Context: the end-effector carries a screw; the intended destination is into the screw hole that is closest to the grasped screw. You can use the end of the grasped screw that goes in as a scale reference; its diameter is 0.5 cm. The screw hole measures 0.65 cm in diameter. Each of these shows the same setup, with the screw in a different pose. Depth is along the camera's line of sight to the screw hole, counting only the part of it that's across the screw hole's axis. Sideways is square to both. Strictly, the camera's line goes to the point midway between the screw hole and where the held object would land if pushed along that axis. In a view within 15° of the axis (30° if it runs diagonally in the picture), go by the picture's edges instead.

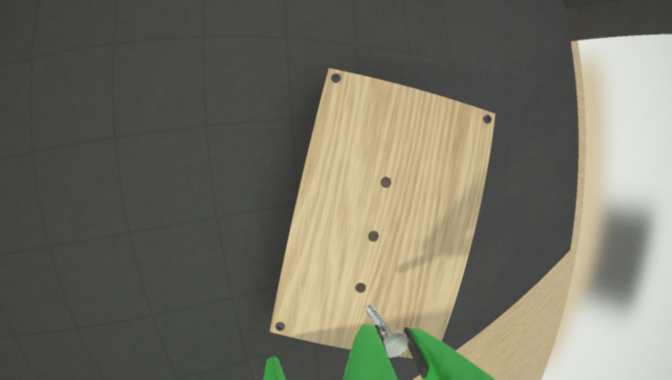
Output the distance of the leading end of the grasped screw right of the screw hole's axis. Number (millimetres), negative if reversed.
+2
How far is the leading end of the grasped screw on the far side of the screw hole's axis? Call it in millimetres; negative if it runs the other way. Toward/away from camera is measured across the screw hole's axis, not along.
+2
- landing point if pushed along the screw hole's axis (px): x=364, y=290
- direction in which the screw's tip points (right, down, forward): [-0.19, -0.08, 0.98]

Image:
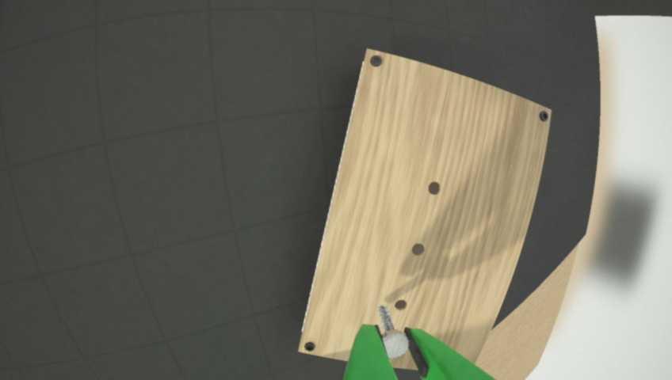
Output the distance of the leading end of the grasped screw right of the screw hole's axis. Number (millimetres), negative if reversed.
-9
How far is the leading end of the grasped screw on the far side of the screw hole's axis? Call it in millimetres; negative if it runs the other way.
-4
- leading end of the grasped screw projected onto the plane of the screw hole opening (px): x=381, y=304
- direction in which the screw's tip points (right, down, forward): [0.01, -0.06, 1.00]

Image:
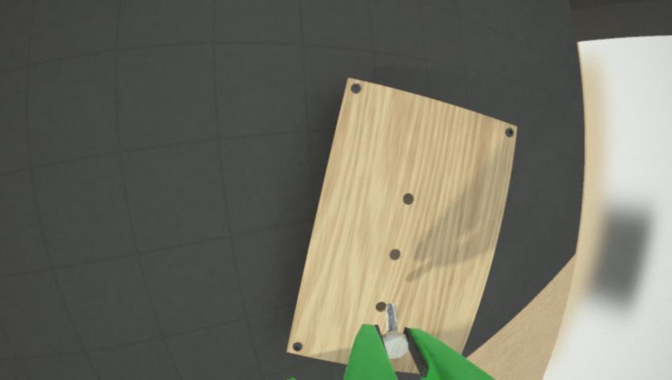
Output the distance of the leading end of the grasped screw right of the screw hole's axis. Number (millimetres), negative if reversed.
+5
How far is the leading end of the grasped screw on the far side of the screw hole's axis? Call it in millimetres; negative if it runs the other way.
-6
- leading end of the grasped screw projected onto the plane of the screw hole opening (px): x=384, y=294
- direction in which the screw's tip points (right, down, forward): [0.13, -0.11, 0.99]

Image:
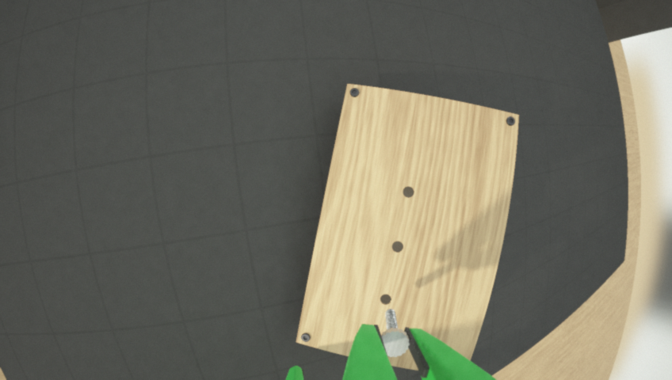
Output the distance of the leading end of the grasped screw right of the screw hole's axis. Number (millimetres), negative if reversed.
+3
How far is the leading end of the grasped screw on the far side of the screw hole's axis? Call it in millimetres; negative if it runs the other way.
+1
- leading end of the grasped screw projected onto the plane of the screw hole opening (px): x=390, y=300
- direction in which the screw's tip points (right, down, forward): [0.12, 0.02, 0.99]

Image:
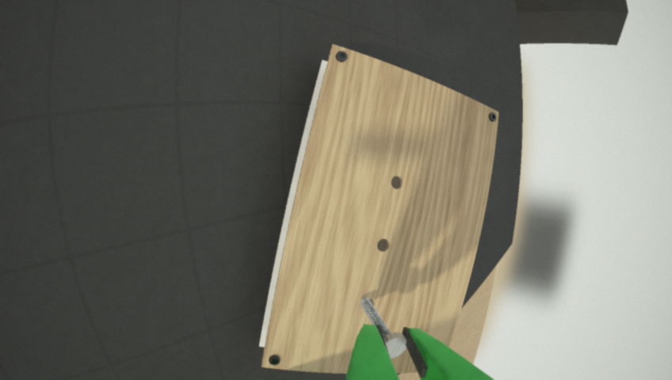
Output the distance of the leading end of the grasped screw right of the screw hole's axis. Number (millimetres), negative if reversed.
-3
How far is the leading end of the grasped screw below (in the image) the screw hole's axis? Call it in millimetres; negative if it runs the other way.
-3
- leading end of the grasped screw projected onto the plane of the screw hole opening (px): x=363, y=300
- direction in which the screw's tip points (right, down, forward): [-0.26, -0.25, 0.93]

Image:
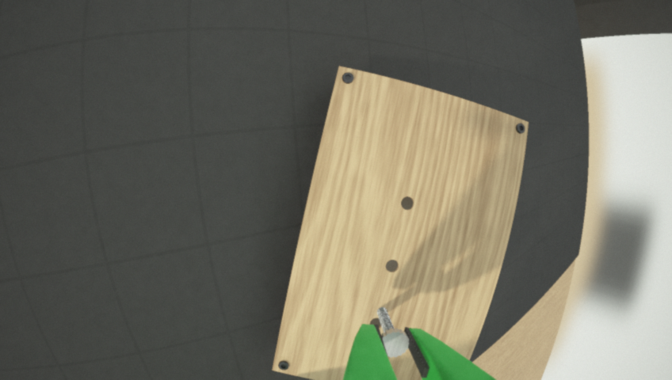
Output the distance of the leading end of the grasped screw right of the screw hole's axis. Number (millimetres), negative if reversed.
+5
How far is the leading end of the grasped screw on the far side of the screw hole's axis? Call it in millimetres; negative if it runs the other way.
-6
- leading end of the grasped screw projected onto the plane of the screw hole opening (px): x=381, y=311
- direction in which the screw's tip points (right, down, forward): [-0.01, -0.01, 1.00]

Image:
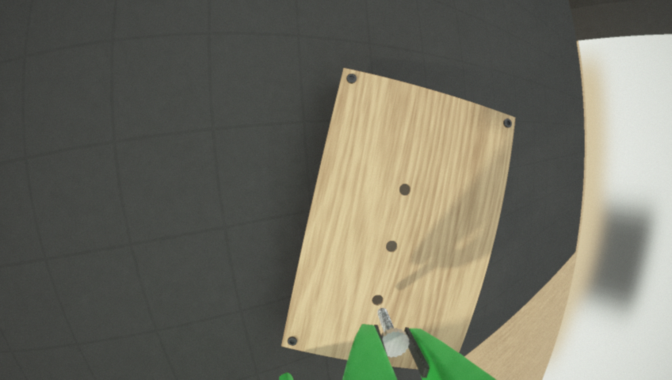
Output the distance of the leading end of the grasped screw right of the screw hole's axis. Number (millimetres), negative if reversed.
0
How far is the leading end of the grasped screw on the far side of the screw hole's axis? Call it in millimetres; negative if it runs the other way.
0
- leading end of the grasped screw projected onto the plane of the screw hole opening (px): x=377, y=300
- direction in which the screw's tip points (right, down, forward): [0.00, 0.00, 1.00]

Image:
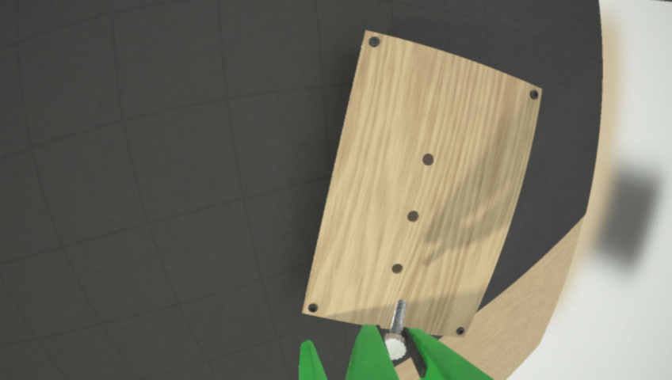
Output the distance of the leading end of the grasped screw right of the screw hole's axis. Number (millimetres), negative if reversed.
-3
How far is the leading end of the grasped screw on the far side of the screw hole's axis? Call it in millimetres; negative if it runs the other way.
+6
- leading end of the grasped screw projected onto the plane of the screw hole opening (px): x=394, y=280
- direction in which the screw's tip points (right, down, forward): [0.30, -0.22, 0.93]
